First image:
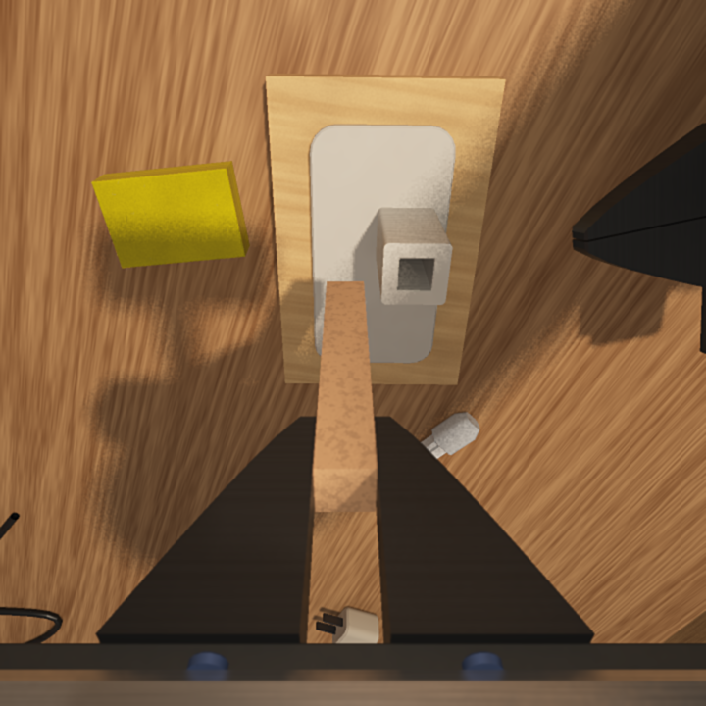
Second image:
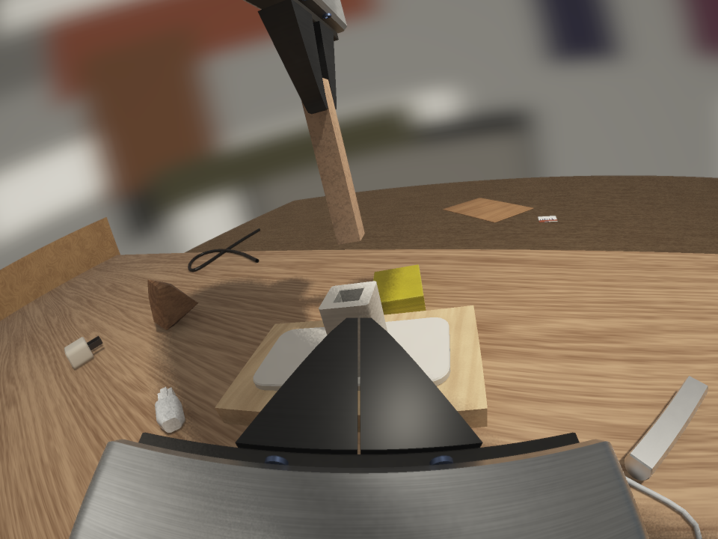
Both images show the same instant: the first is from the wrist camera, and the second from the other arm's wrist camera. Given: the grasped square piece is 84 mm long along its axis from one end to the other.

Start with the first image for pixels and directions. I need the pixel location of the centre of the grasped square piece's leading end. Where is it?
[345, 297]
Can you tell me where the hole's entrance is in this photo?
[415, 275]
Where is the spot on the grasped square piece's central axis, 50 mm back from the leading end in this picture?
[345, 387]
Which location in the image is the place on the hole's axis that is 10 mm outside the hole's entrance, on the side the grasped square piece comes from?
[419, 286]
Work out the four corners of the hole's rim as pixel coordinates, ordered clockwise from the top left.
[399, 258], [435, 258], [431, 291], [397, 290]
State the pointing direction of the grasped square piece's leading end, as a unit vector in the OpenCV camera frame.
[0.00, -0.53, 0.85]
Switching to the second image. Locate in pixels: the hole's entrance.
[348, 294]
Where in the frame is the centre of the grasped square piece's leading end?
[351, 238]
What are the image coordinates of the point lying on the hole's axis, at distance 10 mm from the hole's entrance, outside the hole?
[343, 276]
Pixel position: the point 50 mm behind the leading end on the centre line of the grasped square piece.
[328, 146]
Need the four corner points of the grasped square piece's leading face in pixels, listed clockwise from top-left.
[343, 236], [364, 233], [360, 241], [337, 244]
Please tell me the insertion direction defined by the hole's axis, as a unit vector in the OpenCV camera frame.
[0.22, 0.90, 0.36]
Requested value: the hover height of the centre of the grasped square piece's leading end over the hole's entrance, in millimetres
20 mm
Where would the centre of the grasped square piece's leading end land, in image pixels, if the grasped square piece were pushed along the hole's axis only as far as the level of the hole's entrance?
[359, 272]
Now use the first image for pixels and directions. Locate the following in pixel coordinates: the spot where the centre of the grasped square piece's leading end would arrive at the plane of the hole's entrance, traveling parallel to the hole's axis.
[345, 273]
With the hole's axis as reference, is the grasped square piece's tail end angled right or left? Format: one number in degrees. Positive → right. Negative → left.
0
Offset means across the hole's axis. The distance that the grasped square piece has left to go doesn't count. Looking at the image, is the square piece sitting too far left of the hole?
Yes
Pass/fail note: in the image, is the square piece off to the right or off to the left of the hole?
Off to the left
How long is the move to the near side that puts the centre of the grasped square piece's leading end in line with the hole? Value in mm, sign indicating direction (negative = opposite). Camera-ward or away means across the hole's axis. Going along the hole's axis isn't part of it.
-5
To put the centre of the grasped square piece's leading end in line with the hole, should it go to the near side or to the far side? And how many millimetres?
far side, 5 mm
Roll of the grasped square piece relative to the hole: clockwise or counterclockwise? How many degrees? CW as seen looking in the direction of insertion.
counterclockwise, 1°
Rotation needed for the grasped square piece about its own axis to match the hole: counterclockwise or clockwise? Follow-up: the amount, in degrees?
clockwise, 1°
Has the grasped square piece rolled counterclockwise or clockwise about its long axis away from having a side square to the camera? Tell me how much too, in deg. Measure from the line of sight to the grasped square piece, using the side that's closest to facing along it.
0°
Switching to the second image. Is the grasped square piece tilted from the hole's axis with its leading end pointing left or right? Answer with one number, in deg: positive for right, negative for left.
0
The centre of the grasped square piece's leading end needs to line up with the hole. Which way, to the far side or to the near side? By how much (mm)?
near side, 25 mm
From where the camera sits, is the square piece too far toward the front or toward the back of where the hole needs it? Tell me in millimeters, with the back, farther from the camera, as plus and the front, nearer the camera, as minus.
+25 mm
